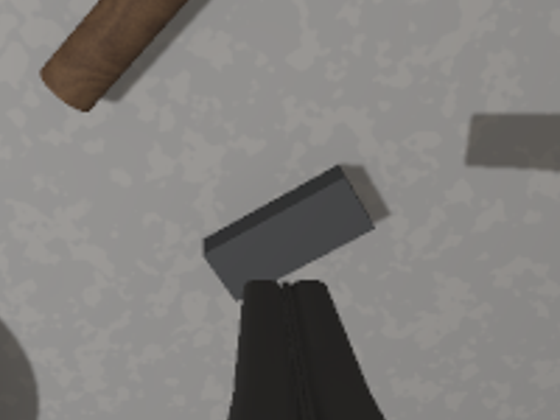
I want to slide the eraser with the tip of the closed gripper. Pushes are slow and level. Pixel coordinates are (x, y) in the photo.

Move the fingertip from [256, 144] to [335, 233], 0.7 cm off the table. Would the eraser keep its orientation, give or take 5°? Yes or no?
No
